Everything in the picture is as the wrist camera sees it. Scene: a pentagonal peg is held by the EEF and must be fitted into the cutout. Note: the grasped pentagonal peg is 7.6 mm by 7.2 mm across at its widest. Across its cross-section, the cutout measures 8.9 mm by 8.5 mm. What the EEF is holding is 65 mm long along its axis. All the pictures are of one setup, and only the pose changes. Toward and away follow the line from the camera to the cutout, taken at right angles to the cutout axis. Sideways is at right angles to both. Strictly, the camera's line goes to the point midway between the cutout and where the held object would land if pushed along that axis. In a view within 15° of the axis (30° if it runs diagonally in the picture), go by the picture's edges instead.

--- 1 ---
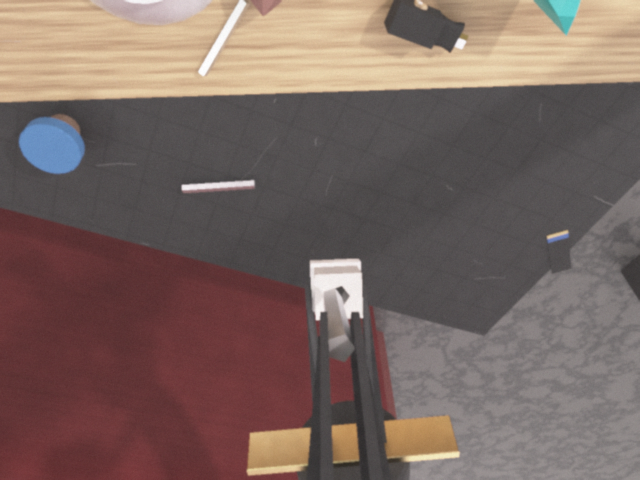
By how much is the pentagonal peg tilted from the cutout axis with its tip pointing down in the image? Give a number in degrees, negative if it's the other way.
1
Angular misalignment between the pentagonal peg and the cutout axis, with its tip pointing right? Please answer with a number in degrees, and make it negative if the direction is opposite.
1
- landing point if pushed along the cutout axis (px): (330, 293)

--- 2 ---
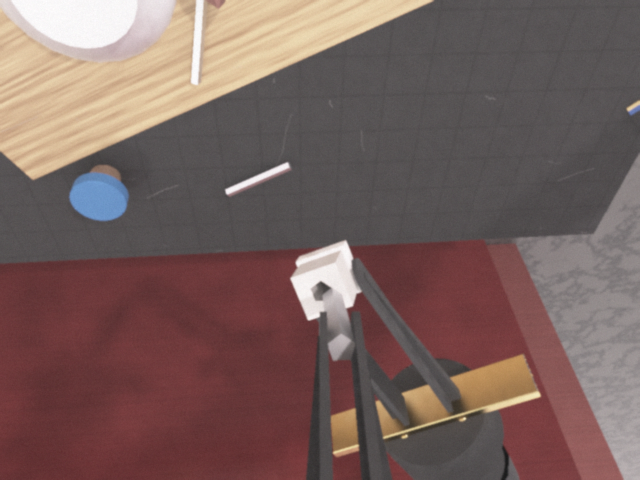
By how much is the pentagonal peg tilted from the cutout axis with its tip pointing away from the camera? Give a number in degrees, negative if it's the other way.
11
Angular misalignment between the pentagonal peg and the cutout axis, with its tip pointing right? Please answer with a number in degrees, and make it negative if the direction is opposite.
-6
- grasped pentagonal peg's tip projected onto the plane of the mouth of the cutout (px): (332, 296)

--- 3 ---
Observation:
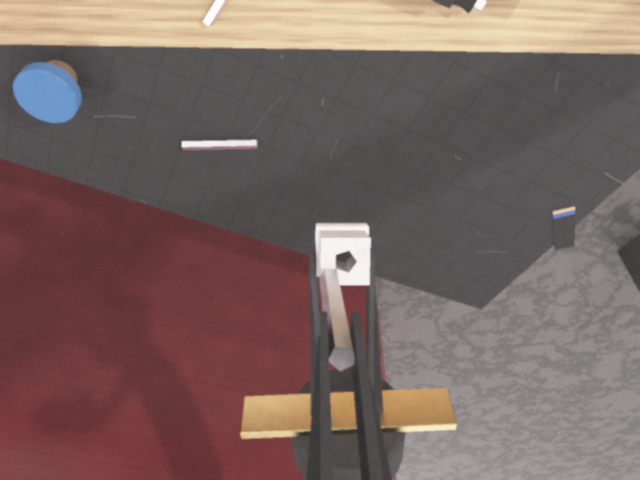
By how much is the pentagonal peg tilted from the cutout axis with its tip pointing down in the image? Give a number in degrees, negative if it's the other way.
-6
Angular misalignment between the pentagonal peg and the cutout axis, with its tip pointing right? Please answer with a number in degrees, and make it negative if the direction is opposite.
-1
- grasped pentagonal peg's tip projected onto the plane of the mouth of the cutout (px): (329, 276)

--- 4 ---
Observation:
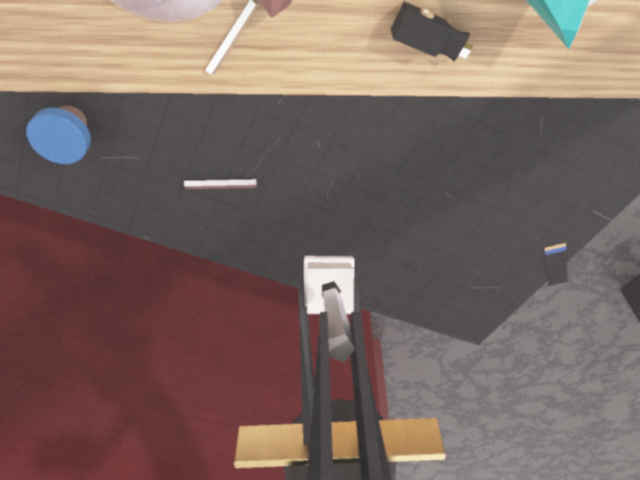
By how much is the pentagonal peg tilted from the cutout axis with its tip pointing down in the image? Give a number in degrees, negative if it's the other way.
0
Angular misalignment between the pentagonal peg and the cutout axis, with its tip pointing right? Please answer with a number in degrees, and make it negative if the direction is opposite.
0
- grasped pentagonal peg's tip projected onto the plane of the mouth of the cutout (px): (330, 291)

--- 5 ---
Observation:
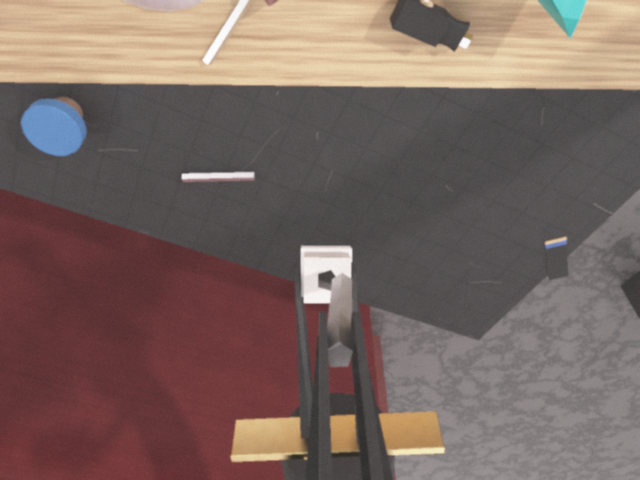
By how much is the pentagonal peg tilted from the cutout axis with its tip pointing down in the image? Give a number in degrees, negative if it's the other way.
-7
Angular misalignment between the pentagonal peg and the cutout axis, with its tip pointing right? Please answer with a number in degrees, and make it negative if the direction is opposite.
4
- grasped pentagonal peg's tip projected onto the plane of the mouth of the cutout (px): (340, 277)

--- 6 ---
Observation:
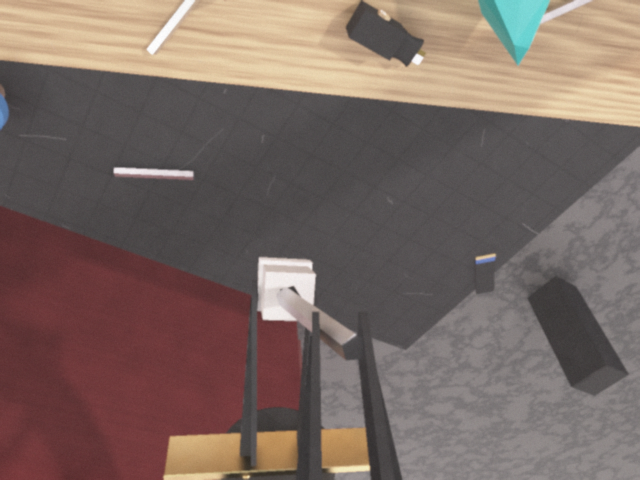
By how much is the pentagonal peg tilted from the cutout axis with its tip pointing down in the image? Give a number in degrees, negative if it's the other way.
-1
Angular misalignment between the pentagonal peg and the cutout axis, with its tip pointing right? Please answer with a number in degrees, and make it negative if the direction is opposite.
-11
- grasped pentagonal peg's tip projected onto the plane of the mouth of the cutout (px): (285, 296)

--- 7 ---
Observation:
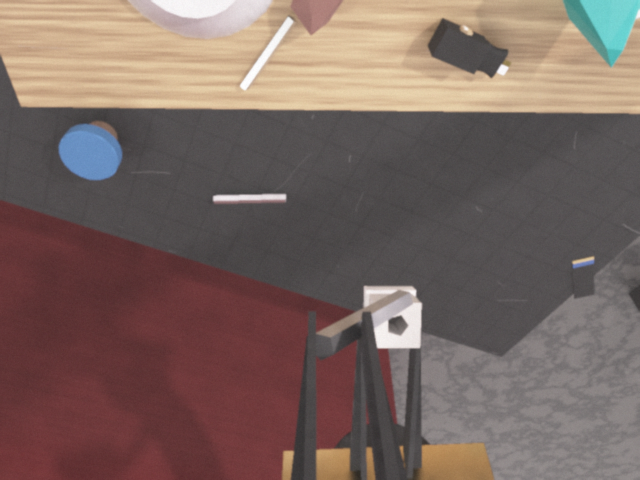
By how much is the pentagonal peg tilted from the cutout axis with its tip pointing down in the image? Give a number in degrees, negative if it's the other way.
-1
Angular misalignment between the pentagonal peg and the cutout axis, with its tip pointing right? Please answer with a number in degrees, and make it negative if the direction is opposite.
29
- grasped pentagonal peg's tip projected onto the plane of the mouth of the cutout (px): (398, 292)
